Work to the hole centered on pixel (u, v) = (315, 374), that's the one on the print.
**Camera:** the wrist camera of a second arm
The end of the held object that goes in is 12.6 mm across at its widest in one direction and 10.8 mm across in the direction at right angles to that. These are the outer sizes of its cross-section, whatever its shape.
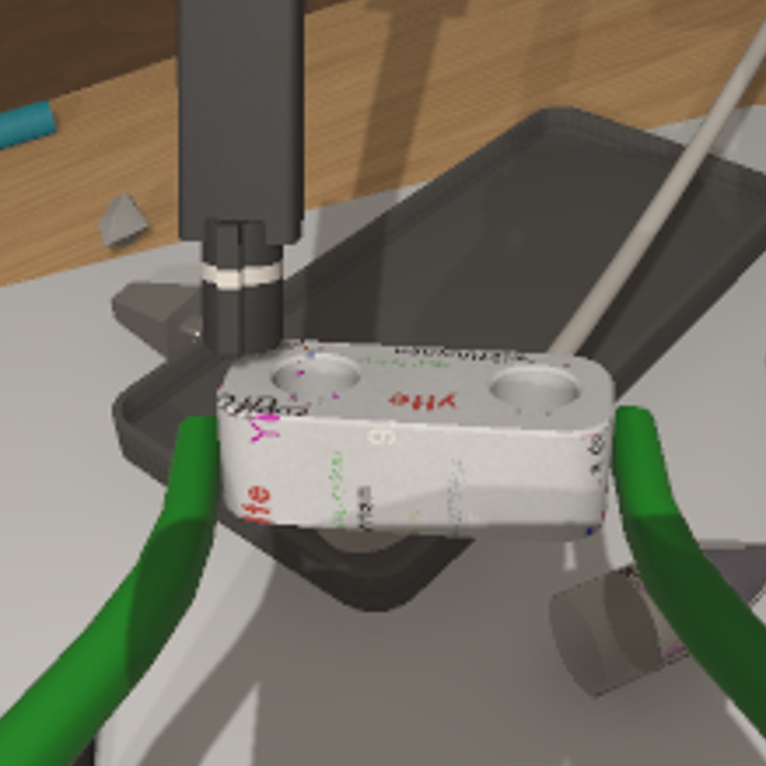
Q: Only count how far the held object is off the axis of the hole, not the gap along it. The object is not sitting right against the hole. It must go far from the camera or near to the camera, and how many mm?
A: Near to the camera, by 5 mm.
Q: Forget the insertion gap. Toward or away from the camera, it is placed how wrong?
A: Too far away from the camera
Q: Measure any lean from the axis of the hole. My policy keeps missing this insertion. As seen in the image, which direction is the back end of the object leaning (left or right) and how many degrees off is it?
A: Right, 2 degrees
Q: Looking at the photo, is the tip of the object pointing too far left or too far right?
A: It's pointing too far left.
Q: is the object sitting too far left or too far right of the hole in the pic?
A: too far left
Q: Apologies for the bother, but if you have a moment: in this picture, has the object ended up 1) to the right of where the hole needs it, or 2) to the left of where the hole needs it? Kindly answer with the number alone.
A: 2
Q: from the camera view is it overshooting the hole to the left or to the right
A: to the left
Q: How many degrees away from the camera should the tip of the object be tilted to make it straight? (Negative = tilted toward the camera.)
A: 9°
